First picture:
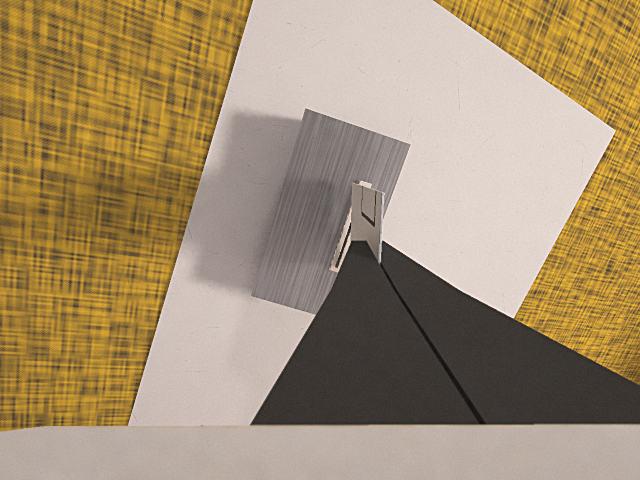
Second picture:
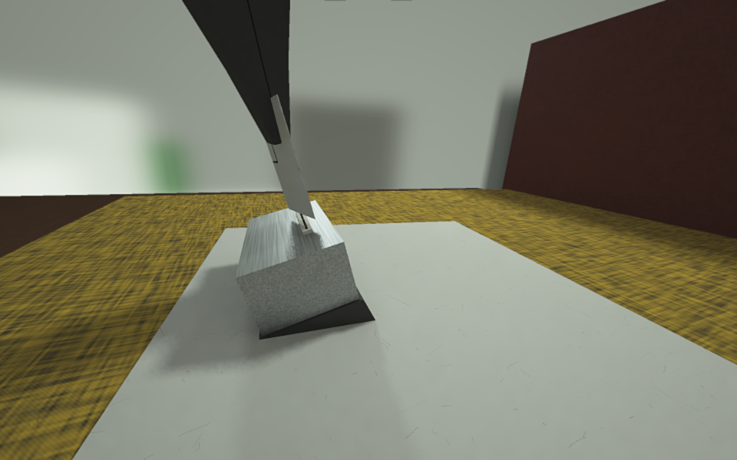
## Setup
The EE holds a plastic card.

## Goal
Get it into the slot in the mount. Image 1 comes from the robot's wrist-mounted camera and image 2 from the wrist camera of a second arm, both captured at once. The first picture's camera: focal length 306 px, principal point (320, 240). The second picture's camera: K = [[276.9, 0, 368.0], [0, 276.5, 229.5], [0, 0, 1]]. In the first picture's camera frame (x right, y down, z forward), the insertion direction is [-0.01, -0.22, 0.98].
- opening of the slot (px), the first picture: (349, 228)
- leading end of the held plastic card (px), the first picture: (351, 226)
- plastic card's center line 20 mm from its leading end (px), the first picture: (355, 233)
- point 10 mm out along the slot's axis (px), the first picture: (351, 231)
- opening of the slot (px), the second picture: (302, 218)
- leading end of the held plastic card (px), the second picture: (301, 213)
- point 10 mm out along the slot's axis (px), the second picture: (299, 207)
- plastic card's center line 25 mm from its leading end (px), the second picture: (291, 184)
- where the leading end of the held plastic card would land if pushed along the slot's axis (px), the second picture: (302, 218)
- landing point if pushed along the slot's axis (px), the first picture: (350, 225)
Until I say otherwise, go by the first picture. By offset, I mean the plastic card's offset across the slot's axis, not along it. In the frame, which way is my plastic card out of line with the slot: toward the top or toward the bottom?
top
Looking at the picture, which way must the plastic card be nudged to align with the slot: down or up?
Down
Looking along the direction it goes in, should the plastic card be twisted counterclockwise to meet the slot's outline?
No.
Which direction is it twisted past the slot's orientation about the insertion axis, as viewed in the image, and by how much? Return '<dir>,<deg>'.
counterclockwise,17
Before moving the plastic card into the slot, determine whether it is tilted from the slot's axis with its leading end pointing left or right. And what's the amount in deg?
0°
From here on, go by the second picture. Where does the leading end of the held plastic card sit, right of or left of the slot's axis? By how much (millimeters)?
0.1 mm left
